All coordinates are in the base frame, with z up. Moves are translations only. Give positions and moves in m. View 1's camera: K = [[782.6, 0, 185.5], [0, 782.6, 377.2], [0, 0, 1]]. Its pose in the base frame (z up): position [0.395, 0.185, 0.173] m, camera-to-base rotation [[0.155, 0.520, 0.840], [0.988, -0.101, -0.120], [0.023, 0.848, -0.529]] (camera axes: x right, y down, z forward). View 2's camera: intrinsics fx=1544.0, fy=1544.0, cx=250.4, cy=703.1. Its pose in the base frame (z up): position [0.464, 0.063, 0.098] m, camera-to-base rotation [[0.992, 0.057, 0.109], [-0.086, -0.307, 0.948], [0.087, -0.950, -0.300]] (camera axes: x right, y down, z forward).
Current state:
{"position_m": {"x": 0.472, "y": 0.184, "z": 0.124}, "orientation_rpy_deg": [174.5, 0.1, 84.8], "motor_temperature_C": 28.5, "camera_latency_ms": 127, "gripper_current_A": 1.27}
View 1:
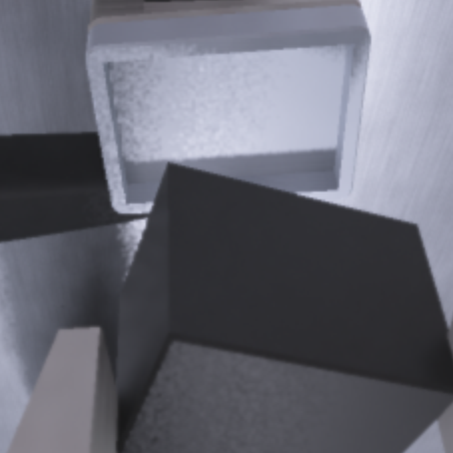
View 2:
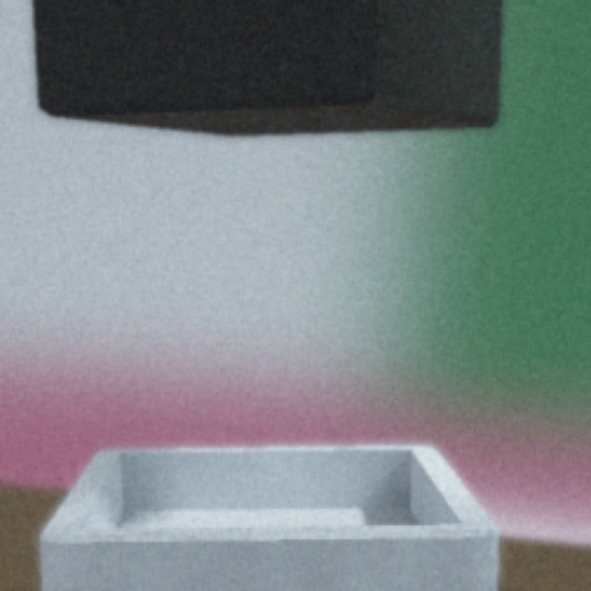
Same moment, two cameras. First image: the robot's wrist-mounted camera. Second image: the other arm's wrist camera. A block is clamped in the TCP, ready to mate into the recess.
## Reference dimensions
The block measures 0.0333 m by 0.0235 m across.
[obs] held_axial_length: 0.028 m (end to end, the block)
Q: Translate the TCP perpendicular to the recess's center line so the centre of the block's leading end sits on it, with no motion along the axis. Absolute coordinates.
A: {"x": 0.470, "y": 0.181, "z": 0.124}
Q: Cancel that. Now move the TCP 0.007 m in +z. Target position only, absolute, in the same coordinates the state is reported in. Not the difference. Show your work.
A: Now at {"x": 0.472, "y": 0.184, "z": 0.124}
Move by {"x": 0.000, "y": 0.000, "z": 0.007}
x: 0.472 + 0.000 = 0.472
y: 0.184 + 0.000 = 0.184
z: 0.124 + 0.007 = 0.131
Answer: {"x": 0.472, "y": 0.184, "z": 0.131}
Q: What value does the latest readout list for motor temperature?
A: 28.5 C
